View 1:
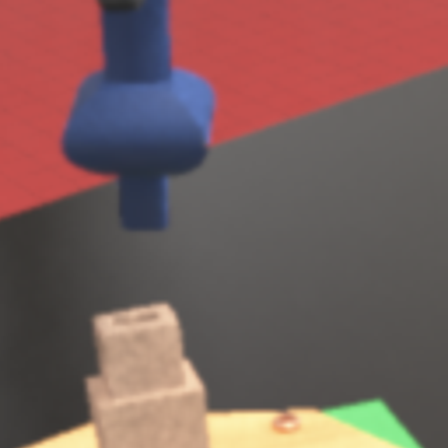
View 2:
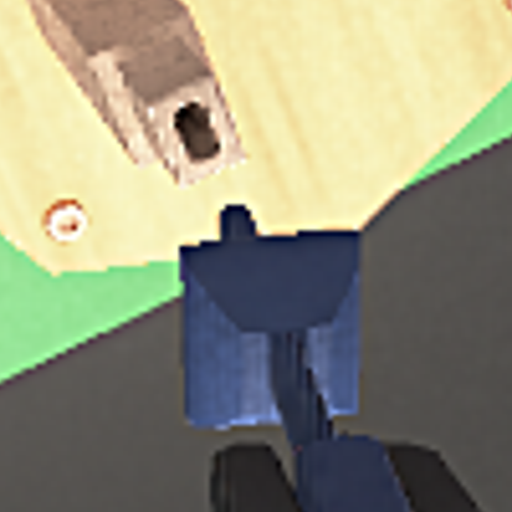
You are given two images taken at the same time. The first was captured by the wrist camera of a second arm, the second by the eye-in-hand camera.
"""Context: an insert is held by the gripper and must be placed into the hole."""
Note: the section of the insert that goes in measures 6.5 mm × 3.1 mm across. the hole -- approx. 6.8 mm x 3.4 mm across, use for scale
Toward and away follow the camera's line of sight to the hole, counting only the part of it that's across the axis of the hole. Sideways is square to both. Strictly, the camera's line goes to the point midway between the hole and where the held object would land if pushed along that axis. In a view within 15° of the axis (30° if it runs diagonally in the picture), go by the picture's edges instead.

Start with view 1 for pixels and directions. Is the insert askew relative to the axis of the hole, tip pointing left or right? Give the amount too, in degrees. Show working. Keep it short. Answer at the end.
Tip at (145,225)
20 mm back along its center line: (138,83)
If it were straight, that would be at (125,76)
The difference has a component of 11.6 px right
At about 7.85 px/mm, that's 11.6 / 7.85 = 1.5 mm
Its rear end leans asin(1.5 / 20) = 4° that way, so its tip points left
Answer: Left, 4 deg

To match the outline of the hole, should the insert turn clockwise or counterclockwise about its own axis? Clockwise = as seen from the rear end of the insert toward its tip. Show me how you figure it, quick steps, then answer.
Across its tip, its midline runs from (120,224) to (169,225)
Matched to the hole, that would run from (121,228) to (168,222)
So it's rolled about 17° clockwise
Answer: Counterclockwise

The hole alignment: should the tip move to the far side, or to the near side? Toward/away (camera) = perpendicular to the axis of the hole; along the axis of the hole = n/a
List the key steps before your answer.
View 1: tip at (145,225), hole at (134,318)
View 2: tip at (233,231), hole at (197,133)
Let g be the gap along the axis, d the offset away from view 1's camera, and s the offset to the right in view 1
s ≈ 3.1 mm
In view 1 it looks 12.1 mm out along the axis: 0.94 g + 0.35 d = 12.1
In view 2 it looks -3.2 mm across the axis (right is positive): 0.93 d - 0.37 s = -3.2
Solving: g = 13.7 mm, d = -2.2 mm
Answer: Far side

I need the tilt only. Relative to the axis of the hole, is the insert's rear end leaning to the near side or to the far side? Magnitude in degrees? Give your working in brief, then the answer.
If it were straight, the insert would be seen about 73° from end-on
It's seen about 63° from end-on
Its rear end leans 73 - 63 = 10° to the near side, so its tip points to the far side
Answer: Near side, 10 deg
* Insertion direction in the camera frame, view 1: [0.10, 0.90, 0.43]
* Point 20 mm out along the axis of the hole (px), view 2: (275,228)
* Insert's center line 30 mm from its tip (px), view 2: (314,444)
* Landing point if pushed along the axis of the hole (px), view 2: (183,165)
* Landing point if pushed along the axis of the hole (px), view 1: (157,321)
